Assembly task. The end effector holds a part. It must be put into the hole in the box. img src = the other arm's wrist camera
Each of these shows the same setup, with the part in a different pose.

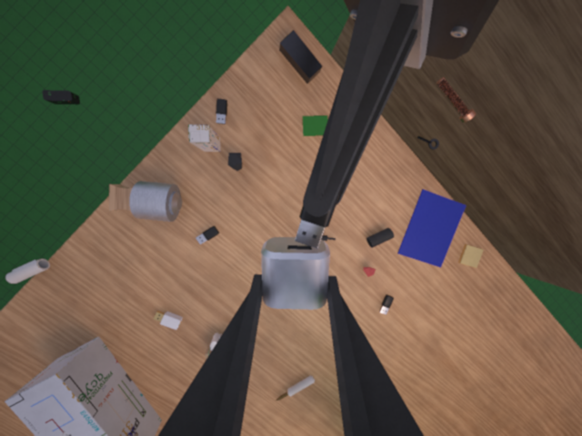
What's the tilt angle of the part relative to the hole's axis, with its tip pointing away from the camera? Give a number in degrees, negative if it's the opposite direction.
-1
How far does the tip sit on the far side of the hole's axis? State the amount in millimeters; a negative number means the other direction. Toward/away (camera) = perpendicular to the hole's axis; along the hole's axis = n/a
-0.5
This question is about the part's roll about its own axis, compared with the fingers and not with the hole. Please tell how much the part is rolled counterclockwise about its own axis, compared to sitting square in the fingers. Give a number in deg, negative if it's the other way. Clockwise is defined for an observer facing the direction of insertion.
16
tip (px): (306, 243)
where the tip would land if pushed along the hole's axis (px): (306, 248)
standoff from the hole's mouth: 2.6 mm

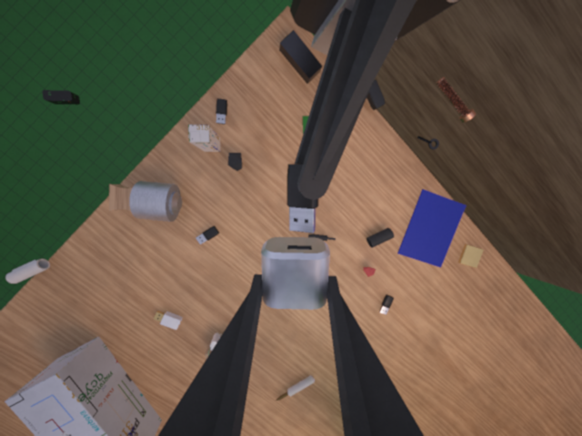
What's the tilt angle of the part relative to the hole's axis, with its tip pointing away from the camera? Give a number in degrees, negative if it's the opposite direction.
-3
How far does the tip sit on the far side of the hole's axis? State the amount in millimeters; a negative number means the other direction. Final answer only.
-1.6
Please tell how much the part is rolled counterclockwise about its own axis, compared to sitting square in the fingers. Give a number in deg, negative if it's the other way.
-30
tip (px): (302, 230)
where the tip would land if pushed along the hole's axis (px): (301, 249)
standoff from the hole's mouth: 10.0 mm

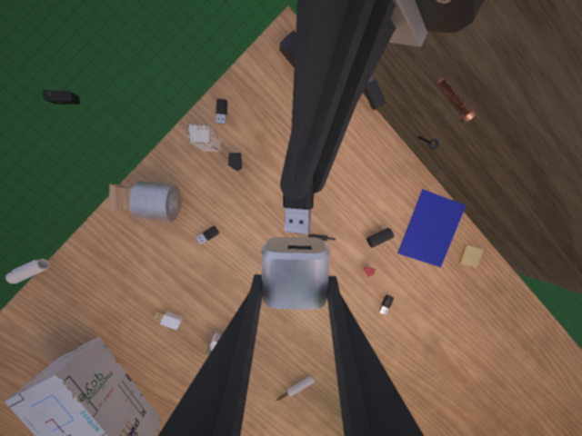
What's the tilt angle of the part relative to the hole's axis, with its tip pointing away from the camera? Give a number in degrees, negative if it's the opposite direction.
-7
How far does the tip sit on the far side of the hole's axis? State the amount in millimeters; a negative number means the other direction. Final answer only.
-1.1
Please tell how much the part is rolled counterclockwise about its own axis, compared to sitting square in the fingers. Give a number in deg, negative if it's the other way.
15
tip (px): (297, 232)
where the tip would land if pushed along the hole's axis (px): (297, 248)
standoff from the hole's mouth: 8.9 mm

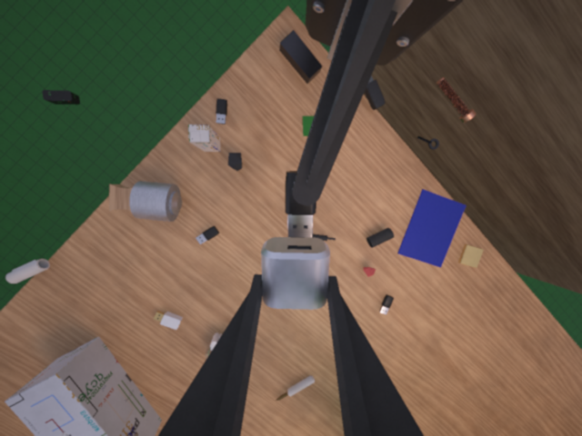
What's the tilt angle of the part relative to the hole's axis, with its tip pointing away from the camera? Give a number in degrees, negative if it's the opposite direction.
0
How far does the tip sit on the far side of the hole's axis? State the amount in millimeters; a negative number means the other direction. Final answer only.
0.0
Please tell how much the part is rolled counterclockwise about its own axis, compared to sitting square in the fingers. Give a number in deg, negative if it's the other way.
0
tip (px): (299, 235)
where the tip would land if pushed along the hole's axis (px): (299, 247)
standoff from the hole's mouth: 6.4 mm

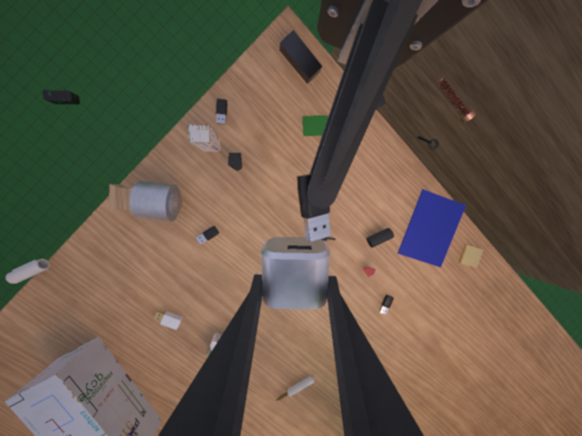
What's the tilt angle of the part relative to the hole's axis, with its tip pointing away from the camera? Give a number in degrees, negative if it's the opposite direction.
-4
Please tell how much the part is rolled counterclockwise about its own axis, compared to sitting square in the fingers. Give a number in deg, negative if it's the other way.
30
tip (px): (318, 238)
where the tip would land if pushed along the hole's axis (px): (317, 248)
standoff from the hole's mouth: 5.7 mm

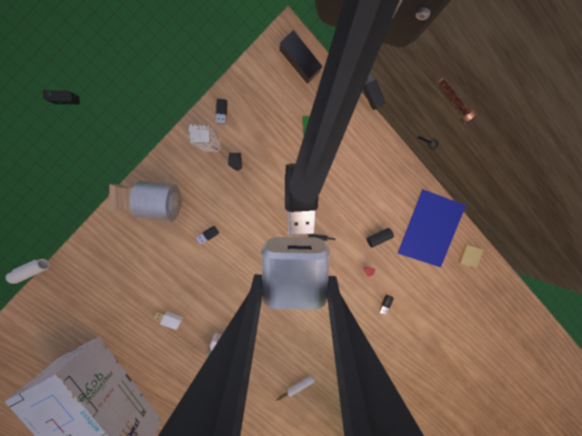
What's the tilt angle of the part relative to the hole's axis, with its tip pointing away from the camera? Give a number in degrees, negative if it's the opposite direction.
6
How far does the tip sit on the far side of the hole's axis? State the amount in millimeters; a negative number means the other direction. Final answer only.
-5.0
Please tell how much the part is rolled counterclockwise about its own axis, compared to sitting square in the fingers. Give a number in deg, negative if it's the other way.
17
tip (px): (300, 232)
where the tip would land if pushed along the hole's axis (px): (300, 252)
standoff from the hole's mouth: 10.5 mm

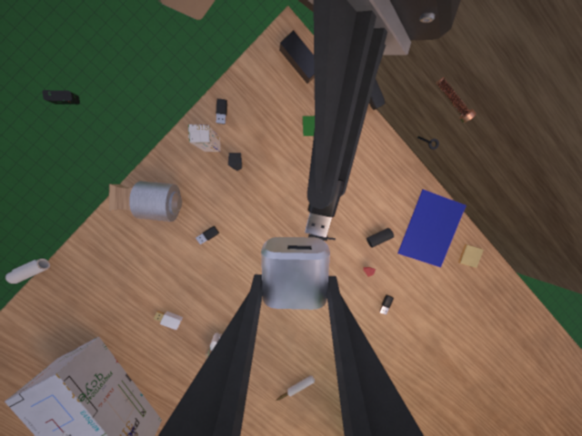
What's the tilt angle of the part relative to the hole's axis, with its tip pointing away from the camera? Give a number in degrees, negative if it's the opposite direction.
0
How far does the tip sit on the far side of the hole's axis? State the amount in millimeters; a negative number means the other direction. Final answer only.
12.2
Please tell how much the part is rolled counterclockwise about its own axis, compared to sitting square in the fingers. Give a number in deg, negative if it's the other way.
29
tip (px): (315, 233)
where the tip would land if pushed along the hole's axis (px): (315, 238)
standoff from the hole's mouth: 3.0 mm

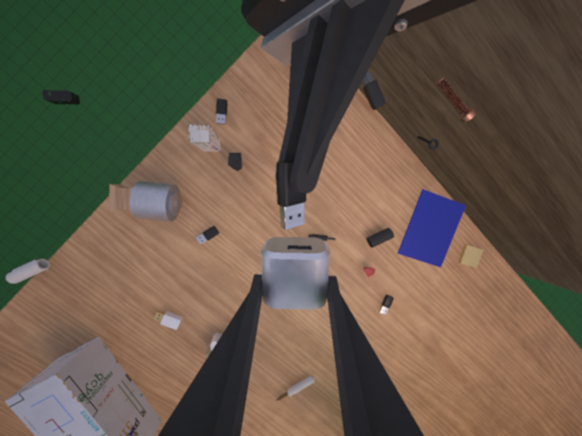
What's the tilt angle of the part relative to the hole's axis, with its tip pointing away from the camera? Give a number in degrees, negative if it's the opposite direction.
3
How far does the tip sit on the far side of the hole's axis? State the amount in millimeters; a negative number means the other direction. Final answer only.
1.5
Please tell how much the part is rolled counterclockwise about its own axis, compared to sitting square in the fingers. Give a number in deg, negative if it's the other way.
0
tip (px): (292, 225)
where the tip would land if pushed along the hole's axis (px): (292, 246)
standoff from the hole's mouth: 11.1 mm
